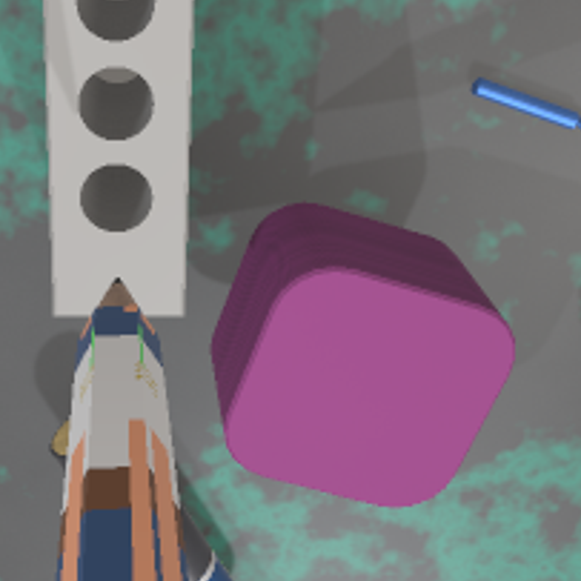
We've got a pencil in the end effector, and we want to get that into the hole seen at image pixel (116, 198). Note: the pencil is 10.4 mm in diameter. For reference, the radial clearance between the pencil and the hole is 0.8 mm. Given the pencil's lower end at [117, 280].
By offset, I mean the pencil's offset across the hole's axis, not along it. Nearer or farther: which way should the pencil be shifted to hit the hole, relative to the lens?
Nearer
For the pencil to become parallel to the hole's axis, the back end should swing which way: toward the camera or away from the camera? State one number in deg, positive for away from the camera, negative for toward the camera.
7
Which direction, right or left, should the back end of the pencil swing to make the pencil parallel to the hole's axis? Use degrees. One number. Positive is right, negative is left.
0
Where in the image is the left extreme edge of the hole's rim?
[79, 198]
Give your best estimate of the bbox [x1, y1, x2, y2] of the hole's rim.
[80, 164, 152, 231]
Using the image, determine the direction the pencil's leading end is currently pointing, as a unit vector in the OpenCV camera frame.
[0.00, -0.30, 0.95]
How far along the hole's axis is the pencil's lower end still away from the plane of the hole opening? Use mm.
18.1 mm
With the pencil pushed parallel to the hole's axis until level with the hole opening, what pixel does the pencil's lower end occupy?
[118, 234]
